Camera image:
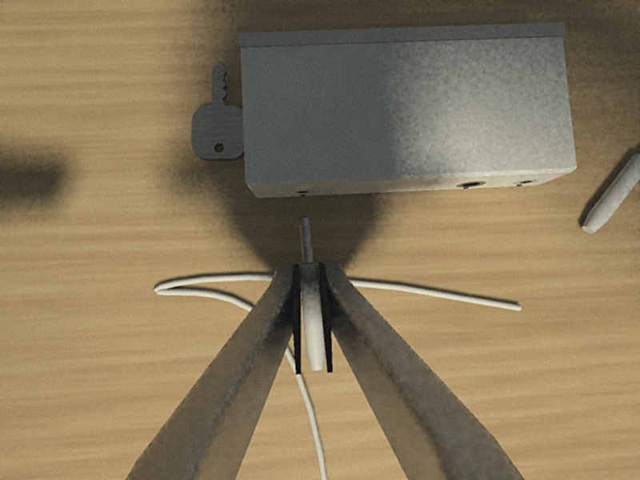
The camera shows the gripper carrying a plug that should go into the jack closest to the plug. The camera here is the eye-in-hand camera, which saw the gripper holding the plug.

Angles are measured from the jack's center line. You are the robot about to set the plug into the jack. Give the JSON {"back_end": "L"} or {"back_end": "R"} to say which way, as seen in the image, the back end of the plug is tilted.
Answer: {"back_end": "R"}

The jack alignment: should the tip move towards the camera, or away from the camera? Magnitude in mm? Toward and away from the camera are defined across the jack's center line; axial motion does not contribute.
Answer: away, 1.9 mm

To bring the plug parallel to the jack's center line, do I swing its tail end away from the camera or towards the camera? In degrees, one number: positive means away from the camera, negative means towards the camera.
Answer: 0

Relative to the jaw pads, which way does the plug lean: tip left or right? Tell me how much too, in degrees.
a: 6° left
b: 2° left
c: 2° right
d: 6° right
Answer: b
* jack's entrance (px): (302, 192)
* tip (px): (303, 216)
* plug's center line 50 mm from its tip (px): (315, 351)
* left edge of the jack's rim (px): (297, 192)
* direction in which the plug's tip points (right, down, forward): [-0.09, -0.99, 0.08]
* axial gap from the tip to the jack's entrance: 9.8 mm
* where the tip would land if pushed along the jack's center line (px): (302, 191)
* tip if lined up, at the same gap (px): (303, 217)
